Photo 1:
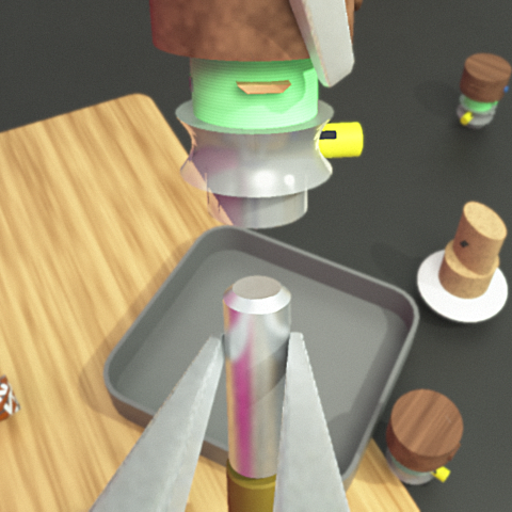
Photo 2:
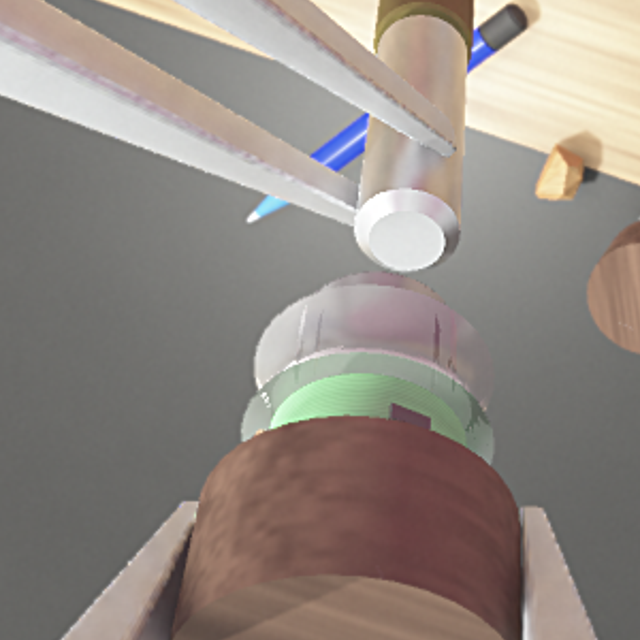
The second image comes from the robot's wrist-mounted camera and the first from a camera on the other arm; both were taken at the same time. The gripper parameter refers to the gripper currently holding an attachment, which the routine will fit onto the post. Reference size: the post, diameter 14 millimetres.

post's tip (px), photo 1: [256, 287]
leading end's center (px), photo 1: [257, 208]
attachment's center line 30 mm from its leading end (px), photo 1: [253, 46]
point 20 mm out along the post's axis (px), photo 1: [255, 197]
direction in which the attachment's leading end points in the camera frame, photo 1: [-0.02, 0.89, 0.46]
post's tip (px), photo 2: [406, 241]
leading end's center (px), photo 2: [379, 330]
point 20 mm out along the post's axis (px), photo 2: [397, 345]
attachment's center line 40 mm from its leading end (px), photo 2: [353, 598]
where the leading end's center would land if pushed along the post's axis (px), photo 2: [389, 233]
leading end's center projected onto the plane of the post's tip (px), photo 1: [258, 293]
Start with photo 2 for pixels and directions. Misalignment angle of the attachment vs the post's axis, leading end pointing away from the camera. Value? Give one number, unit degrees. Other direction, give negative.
1
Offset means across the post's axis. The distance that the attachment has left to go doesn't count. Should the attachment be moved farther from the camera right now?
Yes
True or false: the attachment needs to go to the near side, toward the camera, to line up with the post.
False
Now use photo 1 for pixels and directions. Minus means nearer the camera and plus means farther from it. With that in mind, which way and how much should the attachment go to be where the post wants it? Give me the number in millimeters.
+2.6 mm
